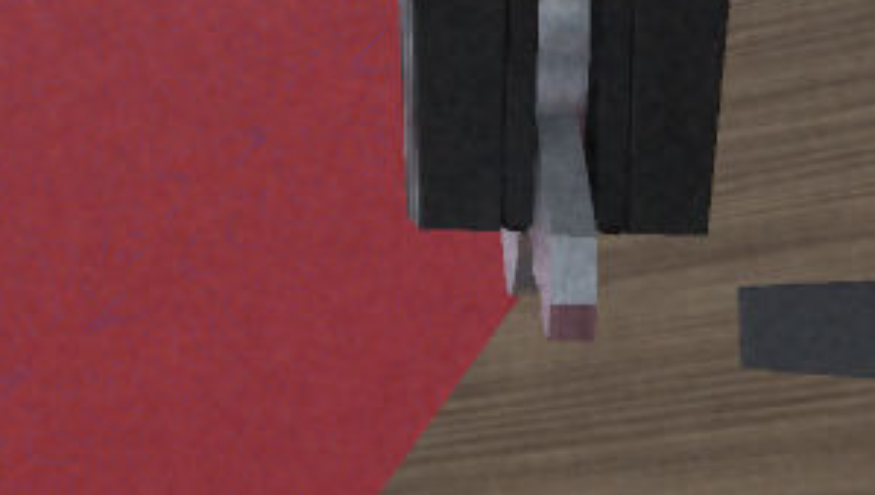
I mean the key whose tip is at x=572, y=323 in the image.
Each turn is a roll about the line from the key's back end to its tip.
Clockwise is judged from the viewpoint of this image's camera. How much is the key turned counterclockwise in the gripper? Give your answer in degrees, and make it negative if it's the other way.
0

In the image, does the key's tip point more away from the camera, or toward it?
toward
